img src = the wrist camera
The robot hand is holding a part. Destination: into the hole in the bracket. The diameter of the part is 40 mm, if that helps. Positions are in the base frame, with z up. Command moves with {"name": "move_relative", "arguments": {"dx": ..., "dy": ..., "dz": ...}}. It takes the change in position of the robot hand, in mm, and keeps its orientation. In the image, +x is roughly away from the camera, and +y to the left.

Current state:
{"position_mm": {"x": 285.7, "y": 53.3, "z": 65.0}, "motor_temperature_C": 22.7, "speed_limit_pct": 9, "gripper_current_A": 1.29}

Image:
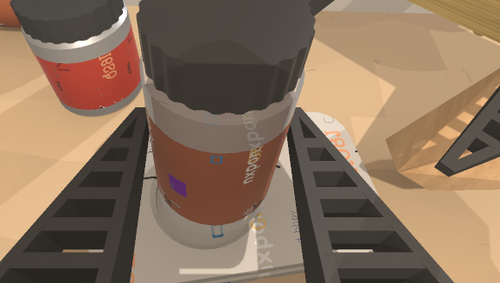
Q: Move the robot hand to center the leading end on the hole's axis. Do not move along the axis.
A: {"name": "move_relative", "arguments": {"dx": 3.0, "dy": 2.2, "dz": 0.0}}
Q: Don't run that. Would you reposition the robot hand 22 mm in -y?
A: {"name": "move_relative", "arguments": {"dx": 0.0, "dy": -22.0, "dz": 0.0}}
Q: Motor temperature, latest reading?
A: 22.7 C
